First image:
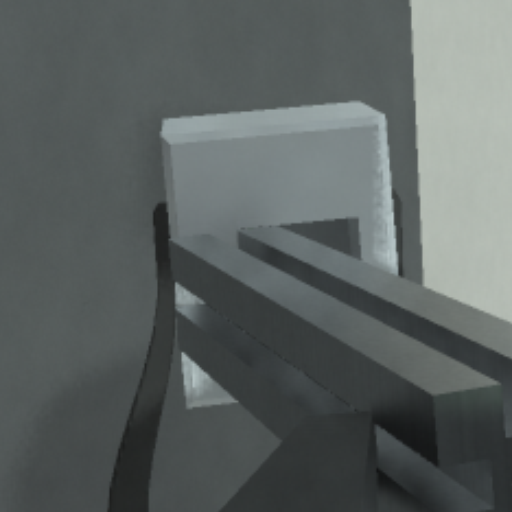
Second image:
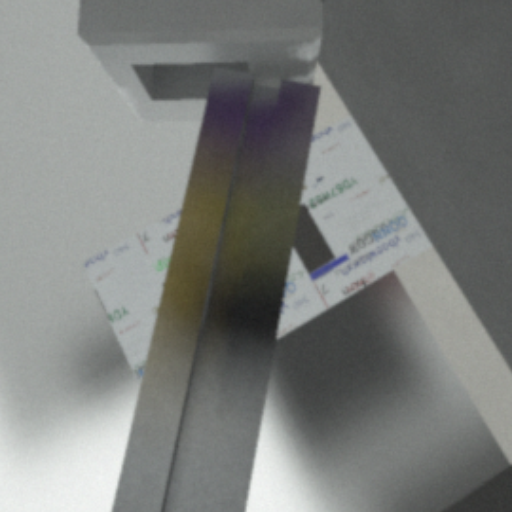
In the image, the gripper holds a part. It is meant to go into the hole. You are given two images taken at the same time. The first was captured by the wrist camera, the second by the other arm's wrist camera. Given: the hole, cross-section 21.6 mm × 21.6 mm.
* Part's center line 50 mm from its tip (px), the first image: (305,334)
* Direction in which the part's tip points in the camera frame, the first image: [-0.34, -0.05, 0.94]
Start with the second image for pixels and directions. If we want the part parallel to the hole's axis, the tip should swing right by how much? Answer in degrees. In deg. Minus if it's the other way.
-12.0
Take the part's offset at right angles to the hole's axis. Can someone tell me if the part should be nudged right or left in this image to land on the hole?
It should be nudged left.
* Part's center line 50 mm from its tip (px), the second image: (213,359)
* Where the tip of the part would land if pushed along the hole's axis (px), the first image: (227,284)
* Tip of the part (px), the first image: (227,286)
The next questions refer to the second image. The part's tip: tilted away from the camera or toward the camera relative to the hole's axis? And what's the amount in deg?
Toward, 1.0°
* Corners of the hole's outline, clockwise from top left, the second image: (130,64), (248,61), (252,98), (151,100)
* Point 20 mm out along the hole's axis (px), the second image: (194,182)
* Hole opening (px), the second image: (195,82)
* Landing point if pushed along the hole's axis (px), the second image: (267,82)
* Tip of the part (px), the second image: (267,93)
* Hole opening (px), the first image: (304,280)
